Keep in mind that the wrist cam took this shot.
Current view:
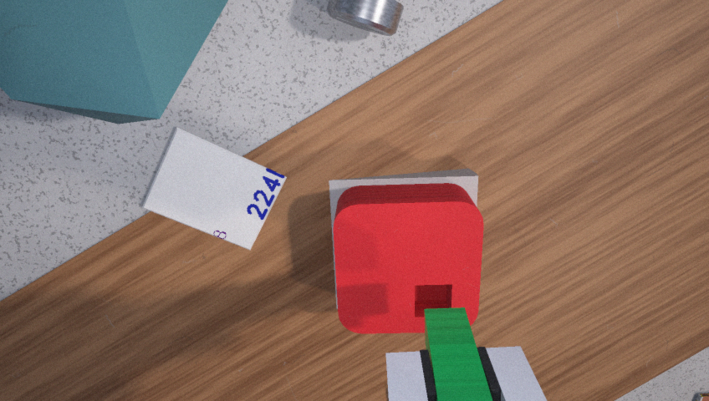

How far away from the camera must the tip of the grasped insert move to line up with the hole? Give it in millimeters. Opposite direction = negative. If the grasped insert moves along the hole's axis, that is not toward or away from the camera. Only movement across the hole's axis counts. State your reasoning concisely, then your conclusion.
Leading end at (444, 325), hole at (433, 301)
Gap along the axis ≈ 21.2 mm
Pushed straight in, it lands at (434, 289)
Its miss has a component of 10.8 px towards the camera
Scale that way ≈ 2.46 px/mm
Offset = 10.8 / 2.46 = 4.4 mm
Final answer: +4.4
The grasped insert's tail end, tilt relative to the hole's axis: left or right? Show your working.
Leading end at (444, 325)
20 mm back along its center line: (454, 370)
If it were straight, that would be at (456, 369)
The difference has a component of 2.7 px left
At about 3.78 px/mm, that's 2.7 / 3.78 = 0.7 mm
Its tail end leans asin(0.7 / 20) = 2° that way, so its leading end points right
Final answer: left
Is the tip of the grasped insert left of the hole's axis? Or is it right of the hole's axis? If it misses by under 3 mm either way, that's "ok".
ok
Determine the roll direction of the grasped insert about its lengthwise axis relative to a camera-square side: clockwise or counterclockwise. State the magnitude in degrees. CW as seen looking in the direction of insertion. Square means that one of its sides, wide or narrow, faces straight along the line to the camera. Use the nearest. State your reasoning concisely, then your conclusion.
Across its leading end, its midline runs from (424, 325) to (464, 324)
Square to the camera, that would run from (424, 328) to (464, 321)
So it's rolled about 9° clockwise
Final answer: 9° clockwise
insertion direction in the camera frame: [0.02, -0.33, 0.94]
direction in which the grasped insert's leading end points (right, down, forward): [0.06, -0.34, 0.94]
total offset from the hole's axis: 4.7 mm
